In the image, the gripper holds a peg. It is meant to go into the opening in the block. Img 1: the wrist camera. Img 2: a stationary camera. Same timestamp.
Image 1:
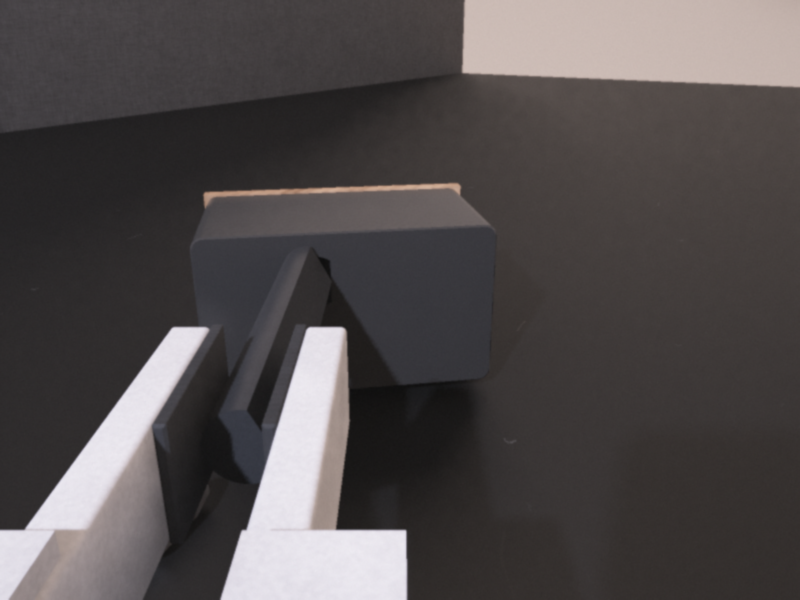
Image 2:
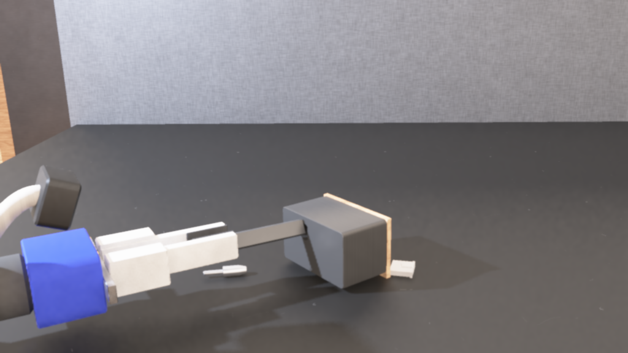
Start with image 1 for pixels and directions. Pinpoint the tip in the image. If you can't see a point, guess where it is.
(308, 270)
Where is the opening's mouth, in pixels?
(314, 282)
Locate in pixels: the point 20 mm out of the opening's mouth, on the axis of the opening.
(318, 307)
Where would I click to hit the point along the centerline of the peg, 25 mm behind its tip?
(296, 302)
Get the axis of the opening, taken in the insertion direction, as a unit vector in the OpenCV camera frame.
[-0.16, -0.37, 0.92]
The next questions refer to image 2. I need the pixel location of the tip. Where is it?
(302, 227)
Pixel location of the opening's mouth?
(304, 231)
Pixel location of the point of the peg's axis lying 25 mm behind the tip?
(277, 232)
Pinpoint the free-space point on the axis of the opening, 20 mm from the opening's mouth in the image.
(286, 237)
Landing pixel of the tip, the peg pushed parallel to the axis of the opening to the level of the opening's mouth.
(303, 226)
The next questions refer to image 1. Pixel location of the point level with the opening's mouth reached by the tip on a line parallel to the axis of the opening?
(308, 268)
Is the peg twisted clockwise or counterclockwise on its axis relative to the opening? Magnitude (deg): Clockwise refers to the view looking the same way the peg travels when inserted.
28° counterclockwise
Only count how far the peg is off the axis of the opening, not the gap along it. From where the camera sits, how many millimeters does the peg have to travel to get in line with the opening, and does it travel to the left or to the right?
1 mm, to the right
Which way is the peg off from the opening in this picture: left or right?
left
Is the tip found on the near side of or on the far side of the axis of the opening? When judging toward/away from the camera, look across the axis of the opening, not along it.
Near side
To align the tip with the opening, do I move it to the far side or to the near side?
Far side
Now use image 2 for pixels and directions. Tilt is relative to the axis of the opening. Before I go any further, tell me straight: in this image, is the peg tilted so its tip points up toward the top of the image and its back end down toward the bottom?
No
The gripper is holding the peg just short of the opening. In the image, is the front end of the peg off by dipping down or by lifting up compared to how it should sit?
down
